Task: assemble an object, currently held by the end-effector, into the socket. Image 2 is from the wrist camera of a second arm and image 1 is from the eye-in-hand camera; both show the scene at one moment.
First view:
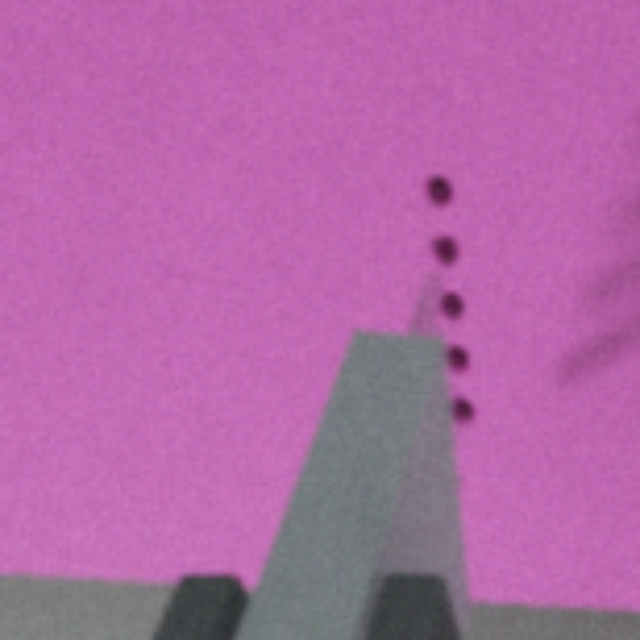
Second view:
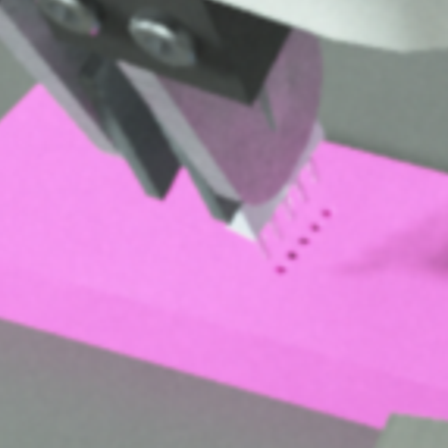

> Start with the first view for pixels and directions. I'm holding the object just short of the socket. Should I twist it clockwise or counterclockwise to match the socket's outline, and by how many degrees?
Counterclockwise, 6 degrees.

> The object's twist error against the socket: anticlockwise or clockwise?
The twist error is clockwise.

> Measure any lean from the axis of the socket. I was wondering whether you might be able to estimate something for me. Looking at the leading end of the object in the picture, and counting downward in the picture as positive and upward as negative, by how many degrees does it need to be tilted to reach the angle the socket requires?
+22°

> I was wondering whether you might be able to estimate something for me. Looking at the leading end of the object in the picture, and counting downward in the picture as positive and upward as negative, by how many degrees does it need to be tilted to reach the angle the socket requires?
+22°

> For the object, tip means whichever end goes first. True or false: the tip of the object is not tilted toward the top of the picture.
False

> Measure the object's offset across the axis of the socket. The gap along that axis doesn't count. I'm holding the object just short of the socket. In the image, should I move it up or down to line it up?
up

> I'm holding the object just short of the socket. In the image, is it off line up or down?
down

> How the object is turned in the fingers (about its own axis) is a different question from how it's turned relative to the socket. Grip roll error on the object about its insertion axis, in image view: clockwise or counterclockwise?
clockwise

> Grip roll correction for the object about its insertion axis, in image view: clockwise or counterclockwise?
counterclockwise
